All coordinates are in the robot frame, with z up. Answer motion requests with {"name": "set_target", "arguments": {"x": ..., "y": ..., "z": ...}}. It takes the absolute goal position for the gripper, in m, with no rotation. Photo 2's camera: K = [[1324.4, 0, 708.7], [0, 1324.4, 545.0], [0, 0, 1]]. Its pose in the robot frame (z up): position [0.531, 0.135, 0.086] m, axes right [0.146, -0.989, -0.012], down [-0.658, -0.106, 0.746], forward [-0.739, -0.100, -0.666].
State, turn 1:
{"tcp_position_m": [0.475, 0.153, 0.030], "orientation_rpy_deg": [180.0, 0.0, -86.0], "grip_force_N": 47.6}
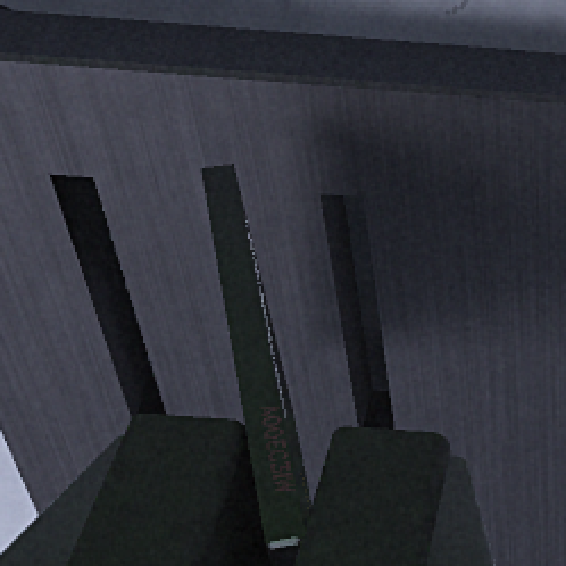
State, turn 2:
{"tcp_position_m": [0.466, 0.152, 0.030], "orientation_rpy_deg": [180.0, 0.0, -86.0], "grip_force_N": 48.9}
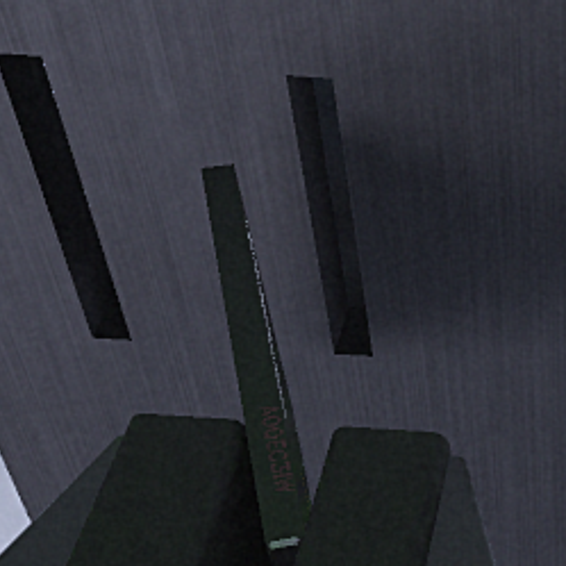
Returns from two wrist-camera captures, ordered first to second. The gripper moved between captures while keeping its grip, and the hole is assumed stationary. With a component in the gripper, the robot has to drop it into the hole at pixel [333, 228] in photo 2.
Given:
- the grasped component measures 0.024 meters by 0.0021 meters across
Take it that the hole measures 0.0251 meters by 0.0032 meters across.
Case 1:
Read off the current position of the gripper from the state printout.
[0.466, 0.152, 0.030]
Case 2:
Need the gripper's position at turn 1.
[0.475, 0.153, 0.030]
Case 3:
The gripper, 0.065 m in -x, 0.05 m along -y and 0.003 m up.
{"name": "set_target", "arguments": {"x": 0.401, "y": 0.102, "z": 0.033}}
